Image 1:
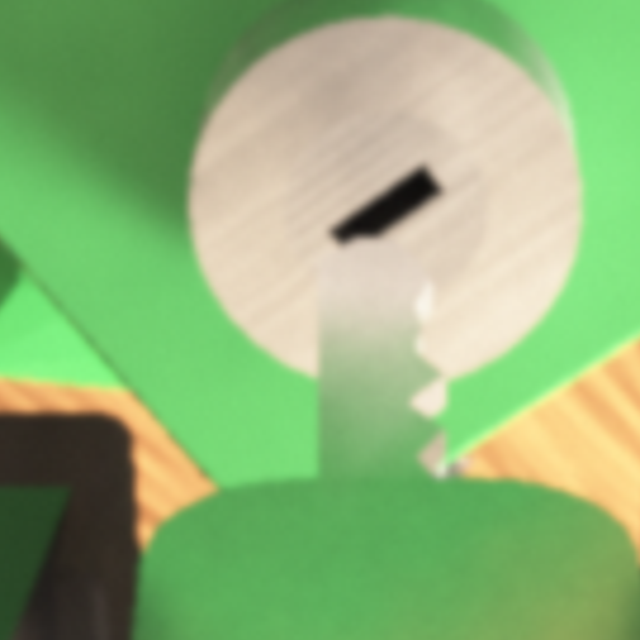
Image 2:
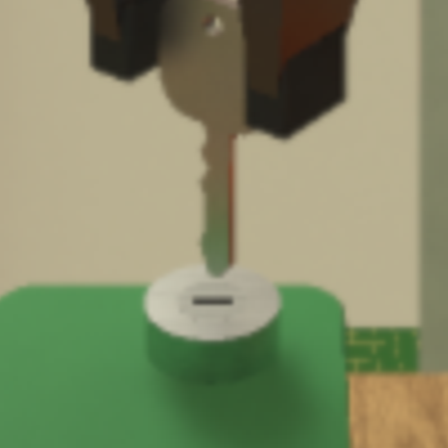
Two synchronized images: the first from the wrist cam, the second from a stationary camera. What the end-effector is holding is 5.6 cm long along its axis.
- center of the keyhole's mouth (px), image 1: (385, 210)
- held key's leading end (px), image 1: (376, 252)
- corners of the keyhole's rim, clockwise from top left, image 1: (326, 230), (423, 162), (445, 191), (349, 258)
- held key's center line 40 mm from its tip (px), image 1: (391, 597)
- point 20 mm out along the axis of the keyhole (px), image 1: (384, 343)
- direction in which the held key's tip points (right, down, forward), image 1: [-0.02, -0.56, 0.83]
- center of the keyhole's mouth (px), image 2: (212, 301)
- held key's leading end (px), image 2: (216, 274)
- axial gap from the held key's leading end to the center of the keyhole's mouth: 5.6 mm
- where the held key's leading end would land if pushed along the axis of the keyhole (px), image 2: (216, 300)
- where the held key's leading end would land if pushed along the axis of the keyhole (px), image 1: (377, 218)

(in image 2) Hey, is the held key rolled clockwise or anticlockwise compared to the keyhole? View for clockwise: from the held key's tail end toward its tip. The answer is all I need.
clockwise

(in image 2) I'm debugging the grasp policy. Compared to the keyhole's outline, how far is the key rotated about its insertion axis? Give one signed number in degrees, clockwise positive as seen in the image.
36.4°

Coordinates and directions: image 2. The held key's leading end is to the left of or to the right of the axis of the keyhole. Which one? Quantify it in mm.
right, 0.7 mm

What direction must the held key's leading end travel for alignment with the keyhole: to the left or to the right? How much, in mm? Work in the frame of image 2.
left, 0.7 mm

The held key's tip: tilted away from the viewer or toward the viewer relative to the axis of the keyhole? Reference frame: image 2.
toward

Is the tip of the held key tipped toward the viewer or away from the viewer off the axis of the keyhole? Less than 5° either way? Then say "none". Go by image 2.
none
